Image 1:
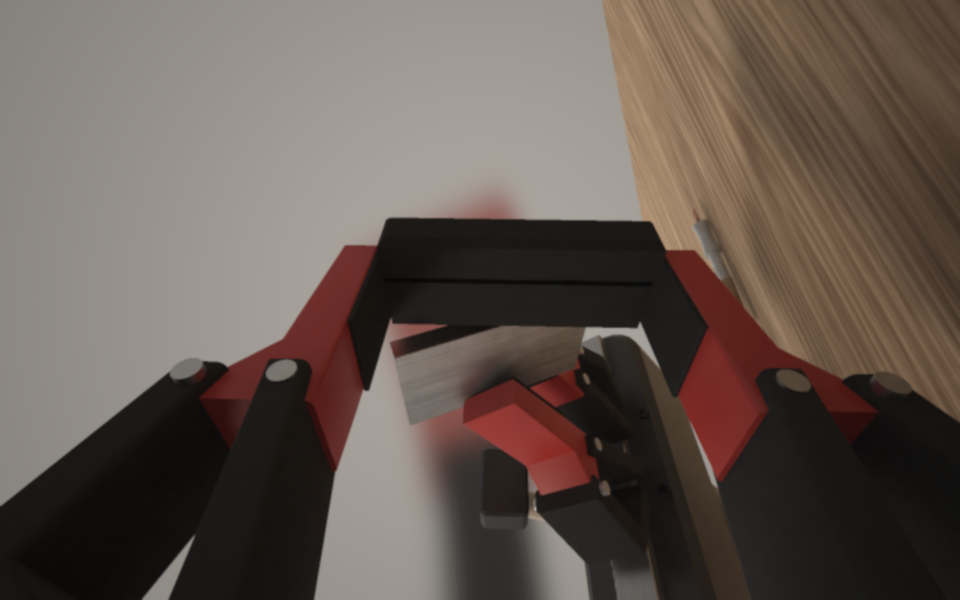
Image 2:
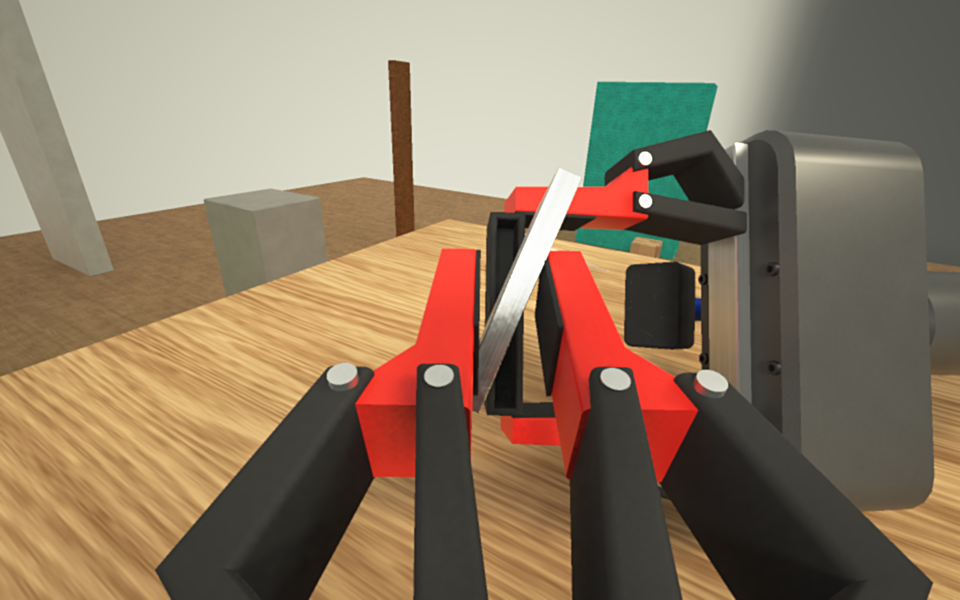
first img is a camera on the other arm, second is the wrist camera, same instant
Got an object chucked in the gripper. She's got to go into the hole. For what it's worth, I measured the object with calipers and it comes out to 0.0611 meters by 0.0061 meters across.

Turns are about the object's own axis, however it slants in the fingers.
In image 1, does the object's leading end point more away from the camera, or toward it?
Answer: toward
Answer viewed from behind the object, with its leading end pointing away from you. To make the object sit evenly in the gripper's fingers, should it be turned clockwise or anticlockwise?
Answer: anticlockwise
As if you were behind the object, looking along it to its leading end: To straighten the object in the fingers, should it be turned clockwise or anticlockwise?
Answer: anticlockwise
